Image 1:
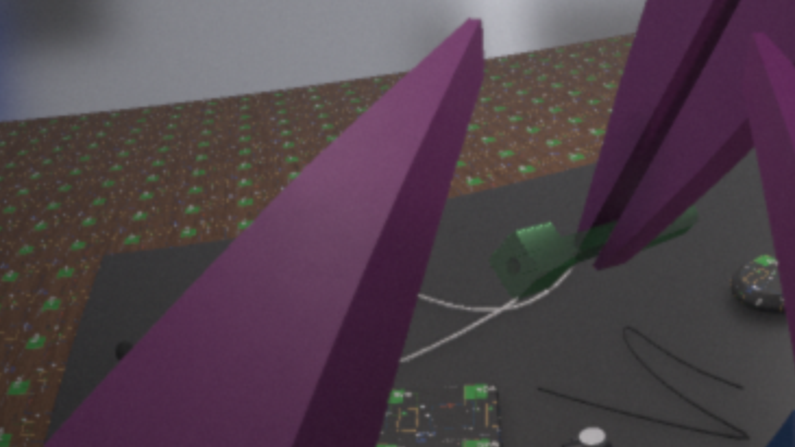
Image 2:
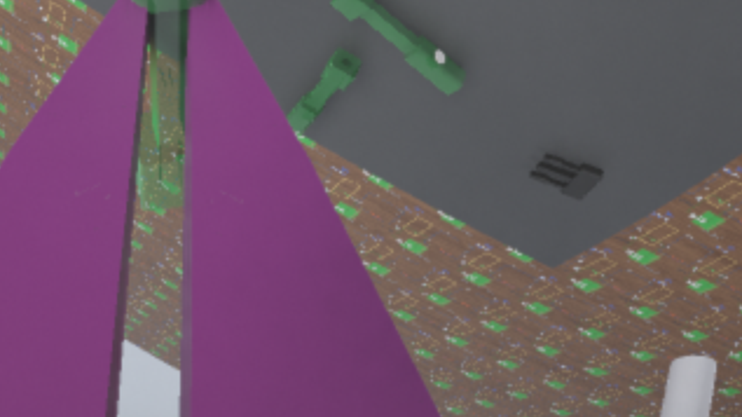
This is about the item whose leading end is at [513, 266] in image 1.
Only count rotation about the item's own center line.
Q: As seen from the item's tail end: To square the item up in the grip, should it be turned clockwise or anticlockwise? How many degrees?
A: clockwise, 11.5 degrees
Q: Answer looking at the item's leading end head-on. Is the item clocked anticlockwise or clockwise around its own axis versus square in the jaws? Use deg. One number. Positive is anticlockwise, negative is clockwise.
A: -11.5
